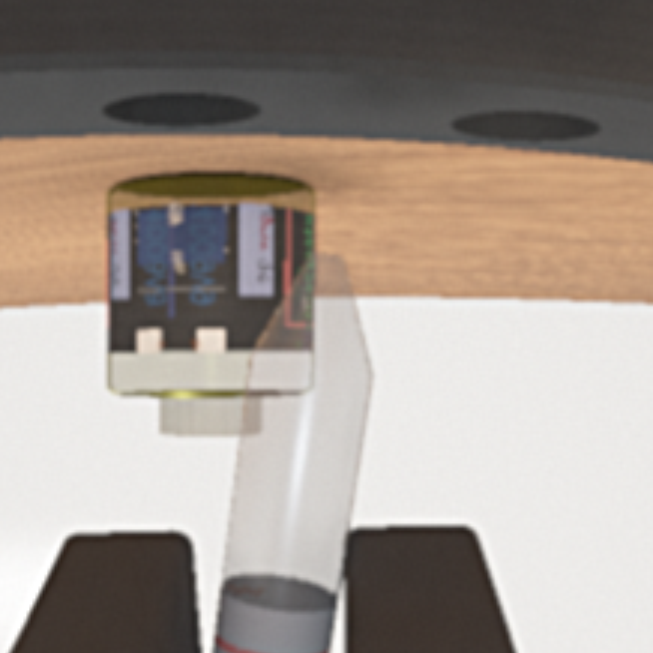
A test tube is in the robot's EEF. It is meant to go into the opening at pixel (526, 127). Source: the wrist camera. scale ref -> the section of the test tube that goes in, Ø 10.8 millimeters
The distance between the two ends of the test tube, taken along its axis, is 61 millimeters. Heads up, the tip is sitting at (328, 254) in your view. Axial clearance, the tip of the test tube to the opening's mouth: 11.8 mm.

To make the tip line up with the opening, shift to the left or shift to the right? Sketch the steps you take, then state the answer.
Tip at (328, 254), opening at (526, 127)
Gap along the axis ≈ 11.8 mm
Pushed straight in, it lands at (329, 119)
Its miss has a component of 197.3 px to the left
Scale that way ≈ 11.73 px/mm
Offset = 197.3 / 11.73 = 16.8 mm
Answer: right
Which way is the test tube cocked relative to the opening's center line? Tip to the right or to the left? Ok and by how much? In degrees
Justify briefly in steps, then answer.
Tip at (328, 254)
30 mm back along its center line: (279, 591)
If it were straight, that would be at (325, 600)
The difference has a component of 47.6 px to the left
At about 11.19 px/mm, that's 47.6 / 11.19 = 4.3 mm
Its back end leans asin(4.3 / 30) = 8° that way, so its tip points to the right
Answer: 8° right
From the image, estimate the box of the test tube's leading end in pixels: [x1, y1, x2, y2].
[312, 252, 344, 256]
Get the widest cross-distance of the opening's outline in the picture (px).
151
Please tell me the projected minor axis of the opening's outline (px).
31
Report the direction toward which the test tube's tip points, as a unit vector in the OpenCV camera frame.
[0.14, -0.95, -0.28]
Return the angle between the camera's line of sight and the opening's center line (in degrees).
78
